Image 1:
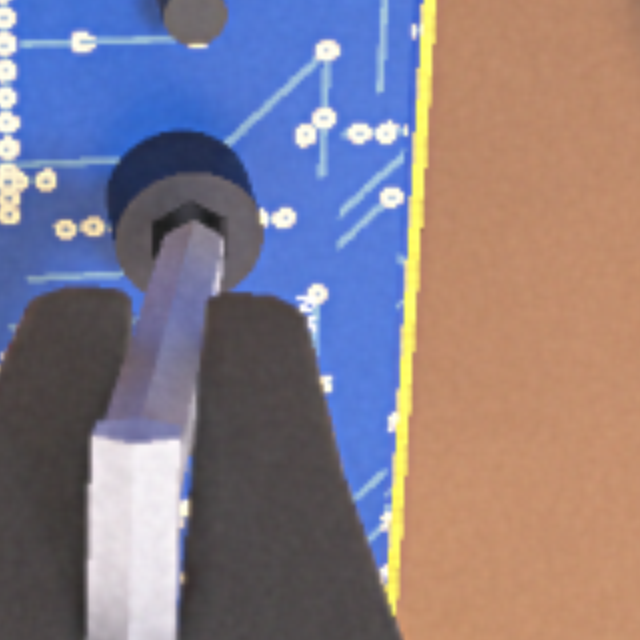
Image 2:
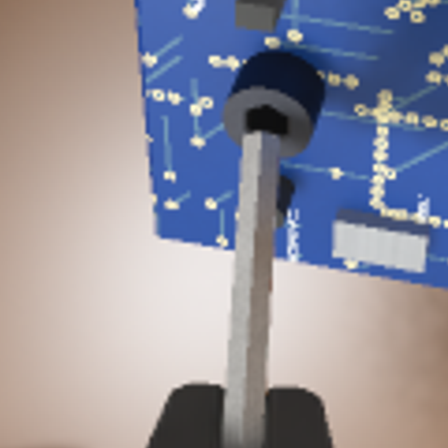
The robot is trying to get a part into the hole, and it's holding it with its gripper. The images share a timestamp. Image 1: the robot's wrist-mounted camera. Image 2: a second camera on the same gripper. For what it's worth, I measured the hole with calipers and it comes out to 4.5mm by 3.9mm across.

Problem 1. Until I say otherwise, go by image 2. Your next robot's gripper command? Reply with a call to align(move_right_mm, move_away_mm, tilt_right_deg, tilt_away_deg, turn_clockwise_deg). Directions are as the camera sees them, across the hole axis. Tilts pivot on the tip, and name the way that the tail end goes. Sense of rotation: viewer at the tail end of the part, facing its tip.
align(-0.1, -0.2, -14, -15, -2)
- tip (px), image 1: (193, 252)
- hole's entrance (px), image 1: (189, 239)
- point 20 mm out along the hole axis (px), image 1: (238, 426)
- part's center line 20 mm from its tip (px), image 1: (173, 333)
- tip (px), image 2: (262, 139)
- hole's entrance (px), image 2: (267, 124)
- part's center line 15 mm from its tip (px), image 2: (252, 288)
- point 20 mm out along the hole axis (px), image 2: (209, 281)
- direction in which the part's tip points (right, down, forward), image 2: [0.02, -0.93, 0.36]
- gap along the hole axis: 2 mm
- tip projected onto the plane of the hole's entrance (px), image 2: (267, 126)
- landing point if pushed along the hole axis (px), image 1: (189, 236)
